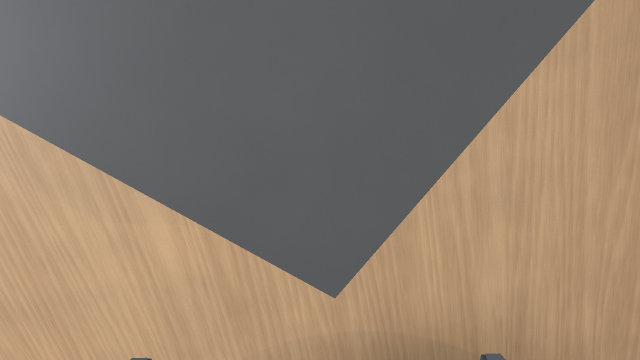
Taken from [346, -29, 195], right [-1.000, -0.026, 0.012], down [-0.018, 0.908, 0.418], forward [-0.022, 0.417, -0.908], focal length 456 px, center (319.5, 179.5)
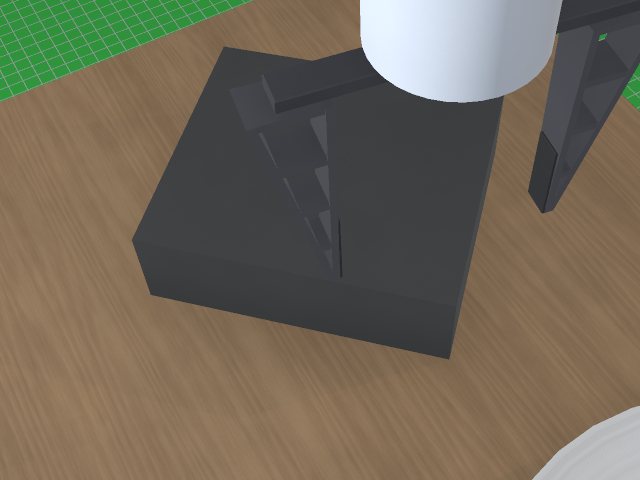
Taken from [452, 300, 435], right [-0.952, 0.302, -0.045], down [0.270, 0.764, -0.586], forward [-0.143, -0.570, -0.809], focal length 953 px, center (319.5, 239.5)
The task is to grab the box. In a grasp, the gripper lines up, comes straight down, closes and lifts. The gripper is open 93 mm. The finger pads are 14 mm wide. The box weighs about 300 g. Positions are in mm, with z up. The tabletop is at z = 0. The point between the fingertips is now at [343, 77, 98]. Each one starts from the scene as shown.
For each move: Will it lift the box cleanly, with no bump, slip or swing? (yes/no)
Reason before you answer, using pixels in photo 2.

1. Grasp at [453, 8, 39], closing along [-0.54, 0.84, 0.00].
Open fingertips: [117, 213] and [246, 305]
Their height above the table: 39 mm
Way in: clear.
The fingers overlap it by 13 mm from their tips.
They meet a corner or a slope.
That's too steep for friction to hold.
Answer: no

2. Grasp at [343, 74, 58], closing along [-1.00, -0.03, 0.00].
Open fingertips: [338, 309] and [521, 250]
Their height above the table: 58 mm
Way in: clear.
Between the pads: nothing. They close 7 mm short of it.
Answer: no
